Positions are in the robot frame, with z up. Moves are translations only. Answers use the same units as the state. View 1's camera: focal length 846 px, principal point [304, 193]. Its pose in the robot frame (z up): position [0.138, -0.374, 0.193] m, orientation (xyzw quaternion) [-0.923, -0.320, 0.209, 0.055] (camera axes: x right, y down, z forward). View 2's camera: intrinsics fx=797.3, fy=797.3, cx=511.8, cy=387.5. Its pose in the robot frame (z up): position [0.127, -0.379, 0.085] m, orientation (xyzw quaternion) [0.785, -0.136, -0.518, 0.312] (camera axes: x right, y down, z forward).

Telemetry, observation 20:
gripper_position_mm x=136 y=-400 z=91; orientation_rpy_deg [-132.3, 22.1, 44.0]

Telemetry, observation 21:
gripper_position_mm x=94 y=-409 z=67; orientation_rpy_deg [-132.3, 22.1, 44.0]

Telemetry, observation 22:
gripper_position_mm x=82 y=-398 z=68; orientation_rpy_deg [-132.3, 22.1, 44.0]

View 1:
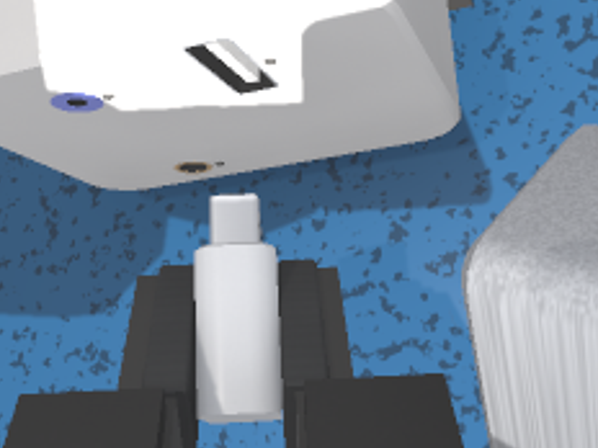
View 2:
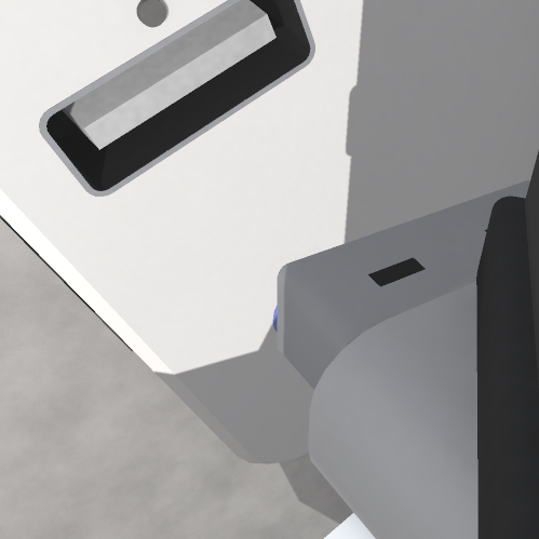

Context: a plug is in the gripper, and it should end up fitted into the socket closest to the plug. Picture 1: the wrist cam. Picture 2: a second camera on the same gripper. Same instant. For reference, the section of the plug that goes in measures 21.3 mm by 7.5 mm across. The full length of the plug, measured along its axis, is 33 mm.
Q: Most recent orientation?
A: [-132.3, 22.1, 44.0]
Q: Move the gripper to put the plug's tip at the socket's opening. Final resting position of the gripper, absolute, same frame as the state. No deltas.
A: x=65 y=-379 z=70
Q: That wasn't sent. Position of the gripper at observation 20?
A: x=136 y=-400 z=91
